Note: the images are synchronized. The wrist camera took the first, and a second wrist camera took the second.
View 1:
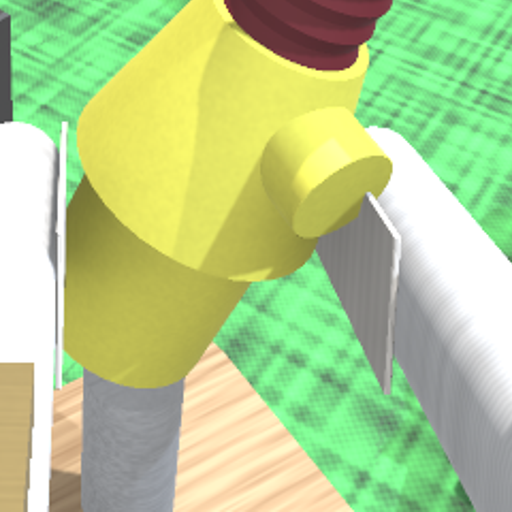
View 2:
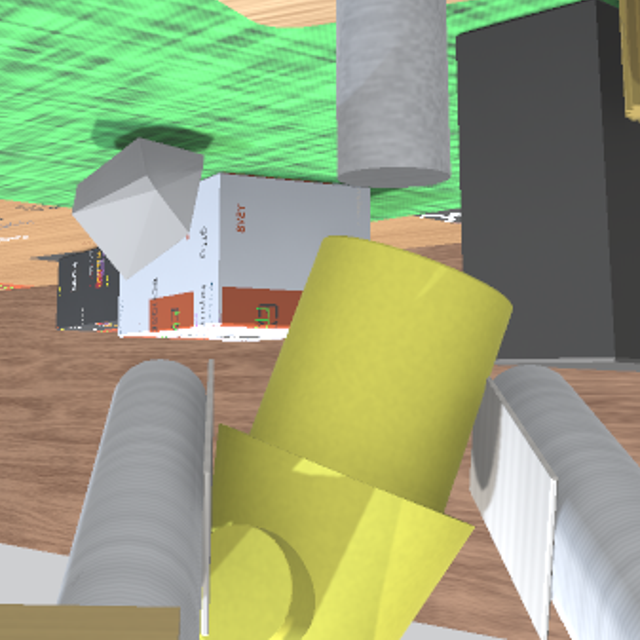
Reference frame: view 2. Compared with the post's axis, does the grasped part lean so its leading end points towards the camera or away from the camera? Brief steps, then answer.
If it were straight, the grasped part would be seen about 84° from end-on
It's seen about 80° from end-on
Its back end leans 84 - 80 = 4° towards the camera, so its leading end points away from the camera
=> away

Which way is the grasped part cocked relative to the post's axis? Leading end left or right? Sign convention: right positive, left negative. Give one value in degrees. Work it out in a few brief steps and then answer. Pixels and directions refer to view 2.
Leading end at [416, 272]
30 mm back along its center line: [326, 524]
If it were straight, that would be at [422, 543]
The difference has a component of 94.9 px left
At about 9.12 px/mm, that's 94.9 / 9.12 = 10.4 mm
Its back end leans asin(10.4 / 30) = 20° that way, so its leading end points right
=> 20

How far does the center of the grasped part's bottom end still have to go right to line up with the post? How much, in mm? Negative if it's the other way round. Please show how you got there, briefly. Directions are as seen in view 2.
Leading end at [416, 272], post at [393, 178]
Gap along the axis ≈ 11.2 mm
Pushed straight on, it lands at [414, 177]
Its miss has a component of 20.7 px right
Scale that way ≈ 8.6 px/mm
Offset = 20.7 / 8.6 = 2.4 mm
=> -2.4
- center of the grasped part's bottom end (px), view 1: [118, 307]
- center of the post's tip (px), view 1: [134, 366]
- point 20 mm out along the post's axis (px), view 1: [140, 255]
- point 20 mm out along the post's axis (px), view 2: [396, 349]
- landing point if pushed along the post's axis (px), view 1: [115, 367]

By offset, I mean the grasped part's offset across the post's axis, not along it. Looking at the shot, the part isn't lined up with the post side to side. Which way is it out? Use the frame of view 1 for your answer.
Left

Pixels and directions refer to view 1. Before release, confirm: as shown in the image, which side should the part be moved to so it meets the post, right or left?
Right
